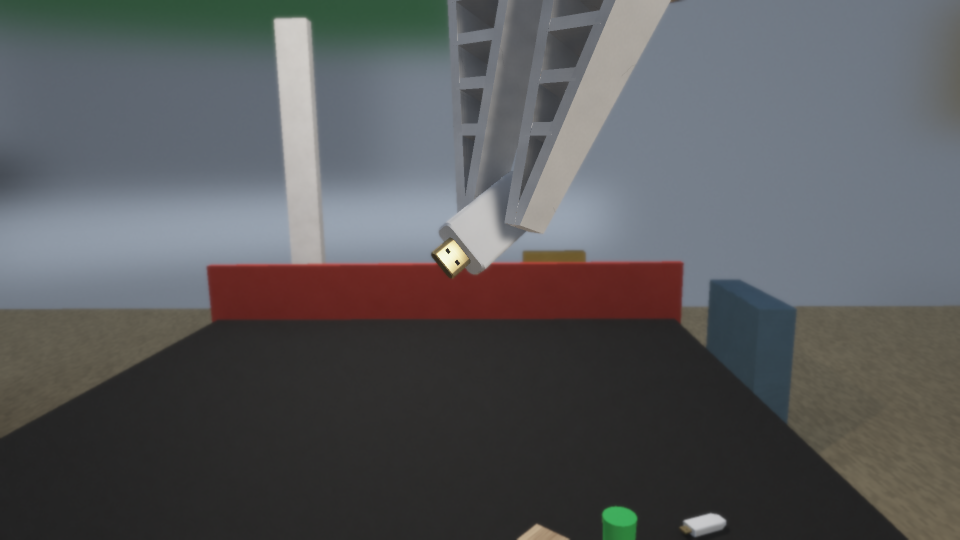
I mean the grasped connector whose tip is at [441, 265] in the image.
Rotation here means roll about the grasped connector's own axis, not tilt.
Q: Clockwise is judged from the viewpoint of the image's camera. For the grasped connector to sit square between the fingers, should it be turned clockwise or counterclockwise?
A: Clockwise
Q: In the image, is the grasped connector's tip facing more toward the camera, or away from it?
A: Toward
